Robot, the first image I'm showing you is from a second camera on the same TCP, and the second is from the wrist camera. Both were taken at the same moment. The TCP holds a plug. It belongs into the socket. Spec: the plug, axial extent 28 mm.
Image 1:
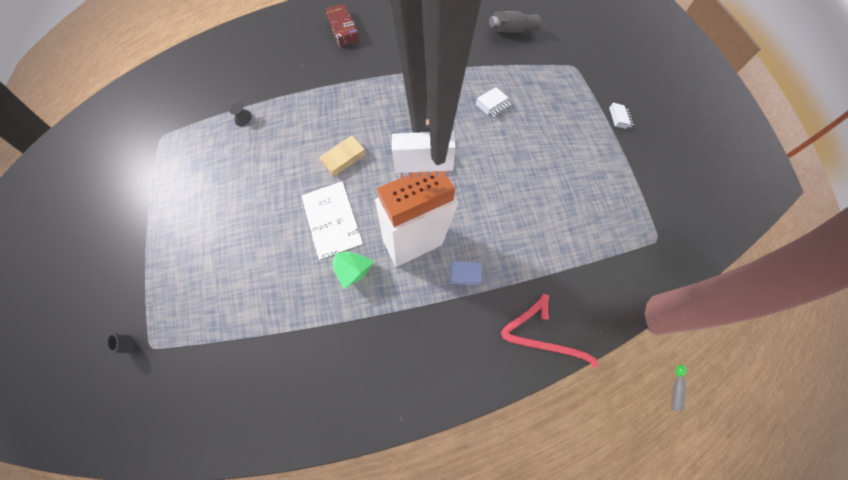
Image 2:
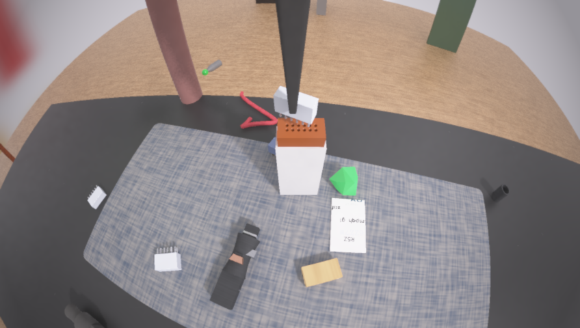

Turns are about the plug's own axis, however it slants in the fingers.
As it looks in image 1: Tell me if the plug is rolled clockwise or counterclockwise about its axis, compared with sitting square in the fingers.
Clockwise
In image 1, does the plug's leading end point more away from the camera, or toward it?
Away
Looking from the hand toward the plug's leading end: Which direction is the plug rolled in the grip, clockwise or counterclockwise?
Clockwise
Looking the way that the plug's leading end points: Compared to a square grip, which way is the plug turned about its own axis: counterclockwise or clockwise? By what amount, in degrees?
24.7° clockwise
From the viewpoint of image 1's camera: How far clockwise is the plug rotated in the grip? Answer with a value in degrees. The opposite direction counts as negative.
24.7
